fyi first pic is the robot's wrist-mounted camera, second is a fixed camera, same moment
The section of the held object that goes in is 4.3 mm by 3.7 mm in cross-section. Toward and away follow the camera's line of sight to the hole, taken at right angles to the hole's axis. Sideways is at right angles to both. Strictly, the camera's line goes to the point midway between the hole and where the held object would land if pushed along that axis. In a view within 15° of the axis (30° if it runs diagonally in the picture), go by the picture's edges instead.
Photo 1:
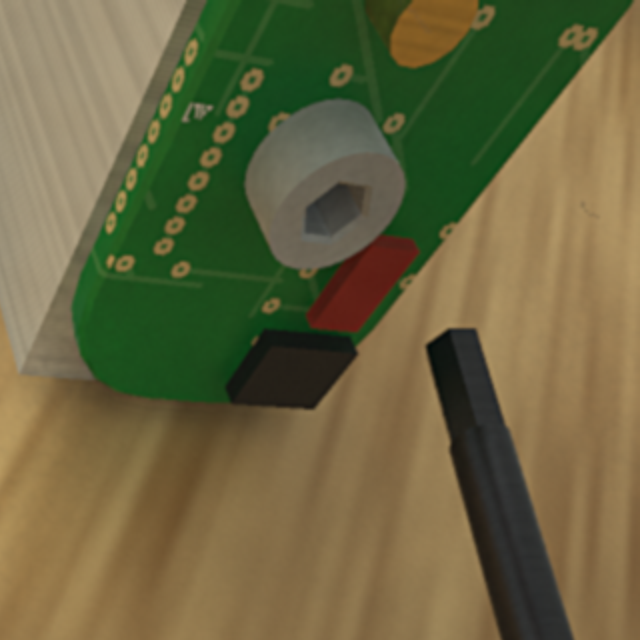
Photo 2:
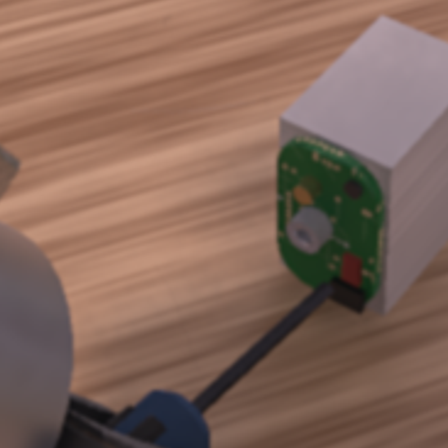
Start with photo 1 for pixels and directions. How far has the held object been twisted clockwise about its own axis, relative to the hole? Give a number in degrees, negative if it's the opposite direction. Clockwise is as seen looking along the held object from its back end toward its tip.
-14
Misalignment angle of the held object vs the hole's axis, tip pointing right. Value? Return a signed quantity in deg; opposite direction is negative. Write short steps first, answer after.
Tip at (450, 342)
20 mm back along its center line: (511, 552)
If it were straight, that would be at (558, 543)
The difference has a component of 45.6 px left
At about 16.26 px/mm, that's 45.6 / 16.26 = 2.8 mm
Its back end leans asin(2.8 / 20) = 8° that way, so its tip points right
So: +8
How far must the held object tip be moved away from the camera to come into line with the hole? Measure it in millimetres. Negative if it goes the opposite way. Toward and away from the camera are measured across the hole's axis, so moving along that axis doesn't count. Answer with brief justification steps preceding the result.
Photo 1: tip at (450, 342), hole at (335, 214)
Photo 2: tip at (328, 287), hole at (302, 237)
Let g be the gap along the axis, d the offset away from photo 1's camera, and s the offset to the right in photo 1
s ≈ 2.8 mm
In photo 1 it looks 13.5 mm out along the axis: 0.73 g + 0.68 d - 0.01 s = 13.5
In photo 2 it looks 13.2 mm across the axis (right is positive): 0.99 d + 0.14 s = 13.2
Solving: g = 6.5 mm, d = 12.9 mm
So: -12.9
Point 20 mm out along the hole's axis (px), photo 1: (436, 413)
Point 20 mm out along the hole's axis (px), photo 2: (257, 286)
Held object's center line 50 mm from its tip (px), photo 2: (187, 416)
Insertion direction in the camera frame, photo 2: [0.55, -0.52, 0.65]
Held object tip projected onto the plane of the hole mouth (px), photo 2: (342, 271)
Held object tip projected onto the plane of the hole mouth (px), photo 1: (420, 286)
